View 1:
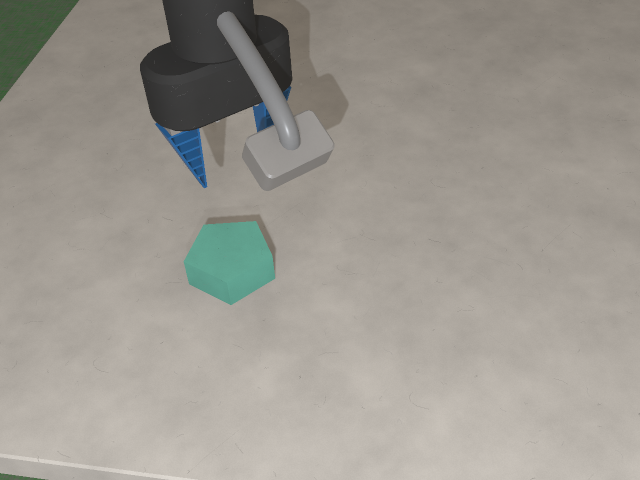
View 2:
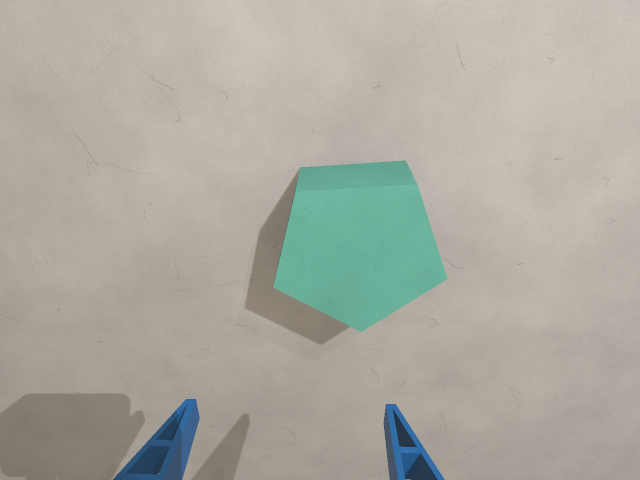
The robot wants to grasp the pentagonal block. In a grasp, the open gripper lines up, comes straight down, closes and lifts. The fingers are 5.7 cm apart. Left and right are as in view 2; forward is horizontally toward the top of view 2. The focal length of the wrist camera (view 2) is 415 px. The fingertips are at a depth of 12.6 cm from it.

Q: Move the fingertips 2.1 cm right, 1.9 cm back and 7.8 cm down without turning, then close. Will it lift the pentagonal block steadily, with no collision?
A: No

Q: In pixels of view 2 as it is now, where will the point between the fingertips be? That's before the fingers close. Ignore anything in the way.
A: (348, 303)

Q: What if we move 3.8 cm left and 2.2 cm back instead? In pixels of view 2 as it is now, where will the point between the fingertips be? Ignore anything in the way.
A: (179, 453)

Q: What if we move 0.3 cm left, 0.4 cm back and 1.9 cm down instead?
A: (287, 373)

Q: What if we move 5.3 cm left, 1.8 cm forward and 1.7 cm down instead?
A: (129, 325)

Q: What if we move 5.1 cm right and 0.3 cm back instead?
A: (456, 421)

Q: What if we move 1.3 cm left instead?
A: (249, 410)

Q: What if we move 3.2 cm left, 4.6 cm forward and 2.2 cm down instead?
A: (183, 242)

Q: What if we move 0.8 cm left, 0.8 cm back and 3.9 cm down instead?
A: (279, 342)
